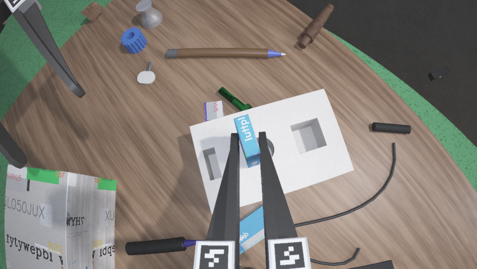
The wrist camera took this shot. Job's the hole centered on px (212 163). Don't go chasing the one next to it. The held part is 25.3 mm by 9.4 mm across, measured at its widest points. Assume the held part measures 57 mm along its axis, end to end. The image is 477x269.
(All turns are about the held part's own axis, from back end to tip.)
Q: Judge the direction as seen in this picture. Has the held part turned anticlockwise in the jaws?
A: Yes
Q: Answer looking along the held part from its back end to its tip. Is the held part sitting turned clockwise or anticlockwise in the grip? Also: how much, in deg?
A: Anticlockwise, 15.5 degrees
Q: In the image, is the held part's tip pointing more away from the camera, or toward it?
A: Away
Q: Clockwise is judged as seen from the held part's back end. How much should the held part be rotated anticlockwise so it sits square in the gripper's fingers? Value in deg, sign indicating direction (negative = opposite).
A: -15.5
